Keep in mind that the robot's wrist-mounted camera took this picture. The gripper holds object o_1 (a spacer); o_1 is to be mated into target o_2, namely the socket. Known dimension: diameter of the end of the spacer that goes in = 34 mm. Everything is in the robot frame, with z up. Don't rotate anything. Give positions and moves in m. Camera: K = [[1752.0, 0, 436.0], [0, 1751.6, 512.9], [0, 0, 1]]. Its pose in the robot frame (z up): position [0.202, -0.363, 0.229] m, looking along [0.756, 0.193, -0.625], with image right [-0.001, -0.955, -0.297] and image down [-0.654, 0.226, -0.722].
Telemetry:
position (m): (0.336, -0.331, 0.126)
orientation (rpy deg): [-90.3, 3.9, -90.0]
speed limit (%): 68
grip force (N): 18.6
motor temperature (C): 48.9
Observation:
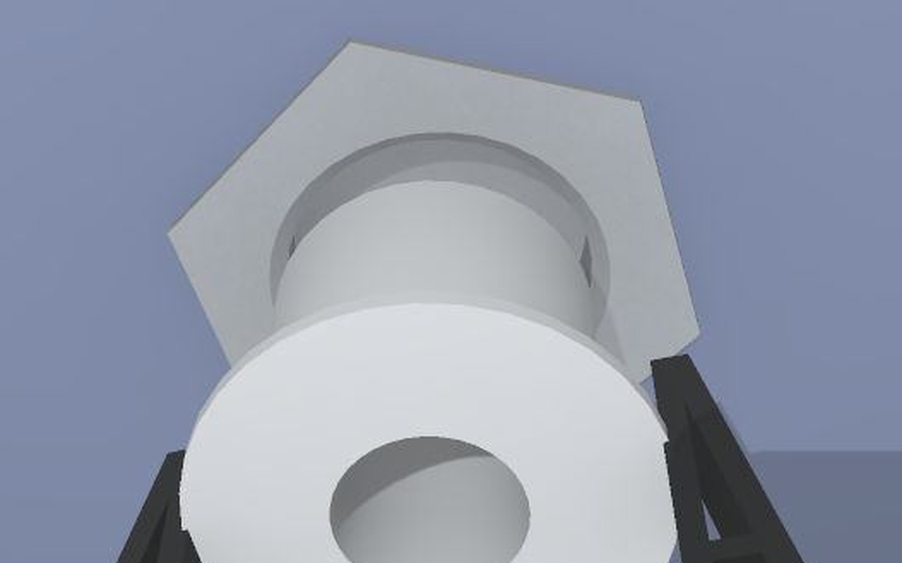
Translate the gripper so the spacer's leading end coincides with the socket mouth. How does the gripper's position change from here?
(0.016, 0.001, -0.006)
